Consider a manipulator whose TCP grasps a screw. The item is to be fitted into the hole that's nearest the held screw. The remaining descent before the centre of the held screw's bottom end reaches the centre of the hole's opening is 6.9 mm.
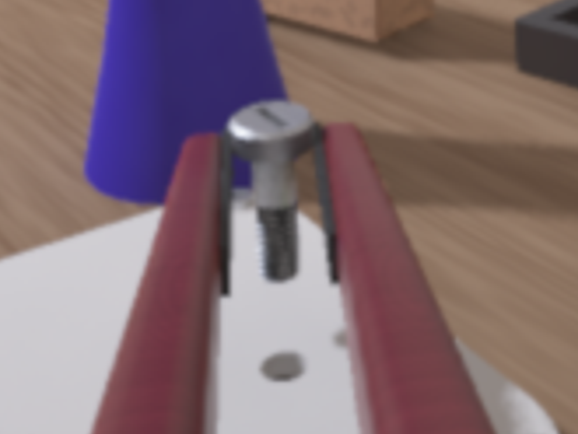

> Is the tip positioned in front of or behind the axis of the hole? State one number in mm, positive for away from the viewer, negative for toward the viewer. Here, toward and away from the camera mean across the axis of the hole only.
7

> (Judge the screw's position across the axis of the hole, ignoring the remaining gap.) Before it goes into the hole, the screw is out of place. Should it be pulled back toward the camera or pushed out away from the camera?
Pulled back

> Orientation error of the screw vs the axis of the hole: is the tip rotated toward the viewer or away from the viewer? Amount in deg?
0.0 degrees
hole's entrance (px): (284, 366)
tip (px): (279, 273)
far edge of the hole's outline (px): (283, 351)
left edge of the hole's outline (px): (259, 369)
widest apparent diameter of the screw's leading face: 42 px
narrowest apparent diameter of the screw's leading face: 22 px
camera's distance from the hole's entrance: 14.8 cm
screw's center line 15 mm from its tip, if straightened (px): (273, 152)
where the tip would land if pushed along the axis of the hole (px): (282, 327)
